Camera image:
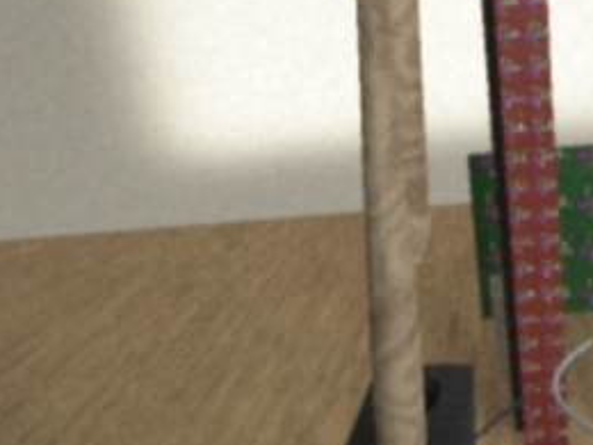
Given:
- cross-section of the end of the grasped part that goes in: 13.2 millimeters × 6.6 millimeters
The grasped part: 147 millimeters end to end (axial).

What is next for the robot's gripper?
It's lined up and straight, so slide it straight in.
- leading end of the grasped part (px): (410, 258)
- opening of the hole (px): (418, 394)
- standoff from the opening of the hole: 26.5 mm
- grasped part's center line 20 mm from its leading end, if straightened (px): (403, 140)
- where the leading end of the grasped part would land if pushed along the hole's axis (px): (418, 393)
